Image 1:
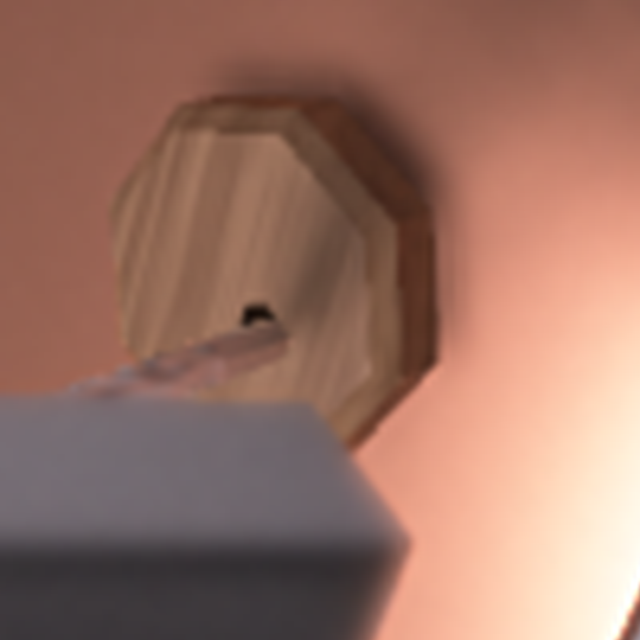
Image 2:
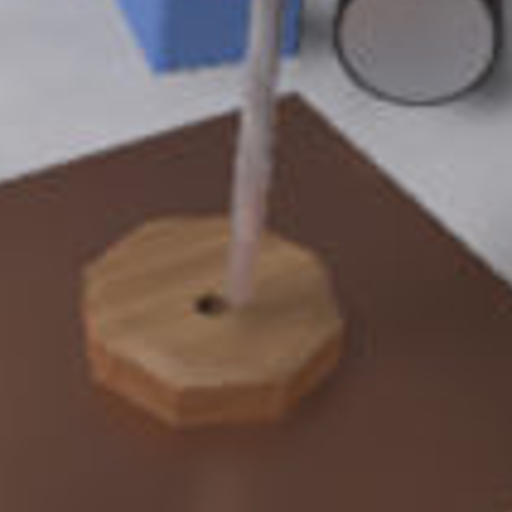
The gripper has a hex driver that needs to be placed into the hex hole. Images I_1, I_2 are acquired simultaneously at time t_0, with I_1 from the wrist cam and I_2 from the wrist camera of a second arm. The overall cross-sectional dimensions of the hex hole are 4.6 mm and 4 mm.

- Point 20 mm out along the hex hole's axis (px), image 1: [118, 379]
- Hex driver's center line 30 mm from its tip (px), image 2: [260, 91]
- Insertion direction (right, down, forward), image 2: [-0.02, 0.84, 0.54]
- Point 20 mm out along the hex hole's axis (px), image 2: [221, 175]

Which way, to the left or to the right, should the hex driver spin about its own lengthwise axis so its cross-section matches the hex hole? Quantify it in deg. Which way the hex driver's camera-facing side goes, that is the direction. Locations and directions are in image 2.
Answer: Unclear from this view: somewhere between 15.0 degrees left and 23.0 degrees right. A closer look or another angle would help.
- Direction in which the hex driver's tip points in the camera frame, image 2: [-0.03, 0.84, 0.54]
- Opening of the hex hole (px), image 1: [259, 327]
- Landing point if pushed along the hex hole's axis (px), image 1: [295, 330]
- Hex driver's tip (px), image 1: [274, 338]
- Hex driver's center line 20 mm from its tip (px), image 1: [130, 390]
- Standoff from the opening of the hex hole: 3.3 mm
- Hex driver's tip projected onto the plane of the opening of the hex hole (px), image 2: [238, 318]
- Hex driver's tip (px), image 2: [240, 297]
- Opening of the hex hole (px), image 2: [212, 305]

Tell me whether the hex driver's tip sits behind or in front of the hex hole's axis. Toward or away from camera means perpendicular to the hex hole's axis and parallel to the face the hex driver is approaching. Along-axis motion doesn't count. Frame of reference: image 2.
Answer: In front
